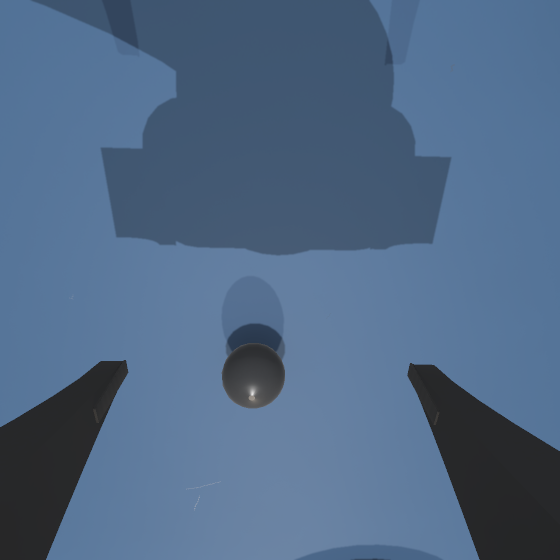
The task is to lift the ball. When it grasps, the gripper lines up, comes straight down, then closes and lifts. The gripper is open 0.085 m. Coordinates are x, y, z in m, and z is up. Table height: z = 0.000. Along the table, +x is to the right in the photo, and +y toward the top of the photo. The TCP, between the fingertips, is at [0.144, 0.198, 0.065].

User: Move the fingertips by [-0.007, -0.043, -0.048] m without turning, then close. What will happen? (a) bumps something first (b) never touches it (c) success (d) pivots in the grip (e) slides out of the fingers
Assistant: c
